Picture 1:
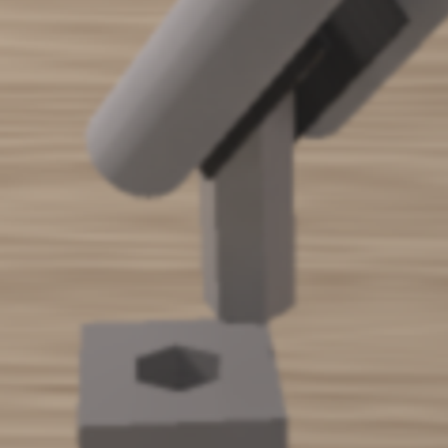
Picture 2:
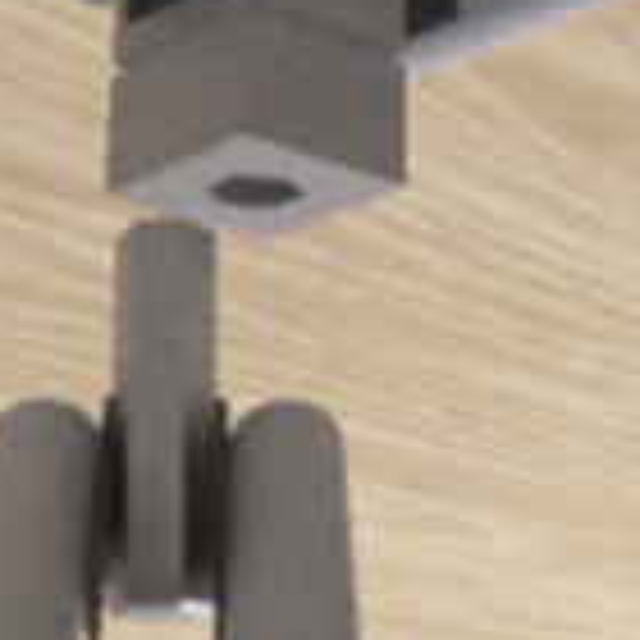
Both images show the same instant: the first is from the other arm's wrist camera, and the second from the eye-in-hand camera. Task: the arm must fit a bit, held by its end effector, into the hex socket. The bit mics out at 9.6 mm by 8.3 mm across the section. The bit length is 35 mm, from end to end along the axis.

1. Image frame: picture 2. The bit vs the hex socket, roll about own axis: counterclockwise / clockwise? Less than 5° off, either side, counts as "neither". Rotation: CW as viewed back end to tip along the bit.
counterclockwise
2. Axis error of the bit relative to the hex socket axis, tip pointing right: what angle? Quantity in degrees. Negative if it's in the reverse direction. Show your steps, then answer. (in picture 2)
Tip at x=165, y=230
30 mm back along its center line: x=162, y=559
If it were straight, that would be at x=152, y=559
The difference has a component of 10.3 px right
At about 11.54 px/mm, that's 10.3 / 11.54 = 0.9 mm
Its back end leans asin(0.9 / 30) = 2° that way, so its tip points left
Final answer: -2
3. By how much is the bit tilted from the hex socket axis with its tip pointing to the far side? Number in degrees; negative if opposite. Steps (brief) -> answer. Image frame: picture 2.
If it were straight, the bit would be seen about 71° from end-on
It's seen about 71° from end-on
Its back end leans 71 - 71 = 0°
Final answer: 0
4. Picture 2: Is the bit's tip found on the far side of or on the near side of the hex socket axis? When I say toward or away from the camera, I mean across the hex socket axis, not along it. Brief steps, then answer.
Picture 2: tip at x=165, y=230, hex socket at x=254, y=192
Picture 1: tip at x=249, y=307, hex socket at x=178, y=367
Let g be the gap along the axis, d the offset away from picture 2's camera, and s the offset to the right in picture 2
s ≈ -8.2 mm
In picture 2 it looks 3.7 mm out along the axis: 0.94 g + 0.35 d + 0.01 s = 3.7
In picture 1 it looks 7.4 mm across the axis (right is positive): -0.63 d - 0.77 s = 7.4
Solving: g = 4.7 mm, d = -1.7 mm
Final answer: near side
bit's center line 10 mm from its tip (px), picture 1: x=247, y=218
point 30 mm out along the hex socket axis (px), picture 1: x=173, y=86
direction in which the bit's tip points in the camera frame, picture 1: [0.03, 0.92, 0.39]
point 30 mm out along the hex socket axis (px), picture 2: x=248, y=510
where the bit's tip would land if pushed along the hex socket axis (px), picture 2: x=167, y=183
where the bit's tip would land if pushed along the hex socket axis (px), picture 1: x=249, y=347
